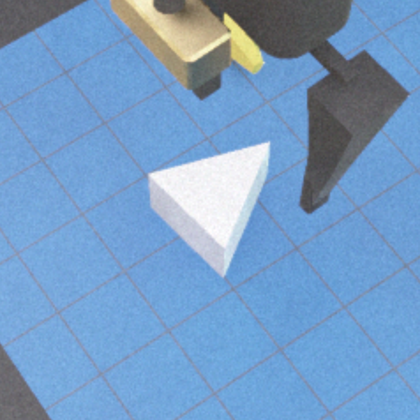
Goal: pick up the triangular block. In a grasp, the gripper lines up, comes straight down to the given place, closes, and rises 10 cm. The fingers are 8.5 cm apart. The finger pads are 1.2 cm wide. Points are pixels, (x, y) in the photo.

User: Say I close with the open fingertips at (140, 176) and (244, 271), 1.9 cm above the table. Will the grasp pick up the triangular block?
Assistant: Yes
